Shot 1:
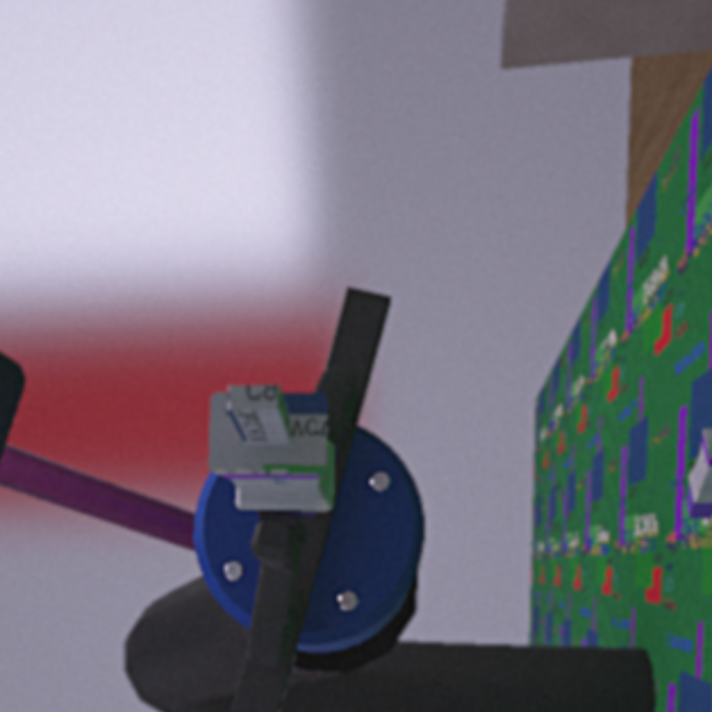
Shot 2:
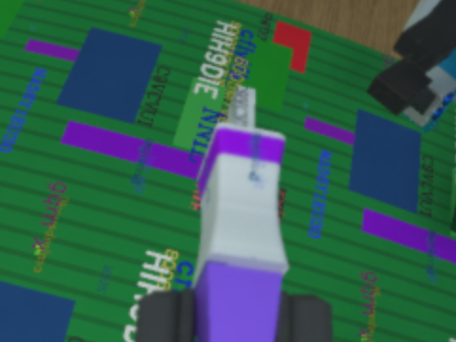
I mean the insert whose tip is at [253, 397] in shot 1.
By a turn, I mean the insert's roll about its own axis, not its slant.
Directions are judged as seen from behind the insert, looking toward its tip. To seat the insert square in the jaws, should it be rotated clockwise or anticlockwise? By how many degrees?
Anticlockwise, 14°
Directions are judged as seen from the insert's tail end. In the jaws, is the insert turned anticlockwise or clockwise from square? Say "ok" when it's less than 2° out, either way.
Clockwise
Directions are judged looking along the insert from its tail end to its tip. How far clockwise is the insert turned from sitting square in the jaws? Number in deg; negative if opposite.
14
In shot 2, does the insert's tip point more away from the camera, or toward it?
Away
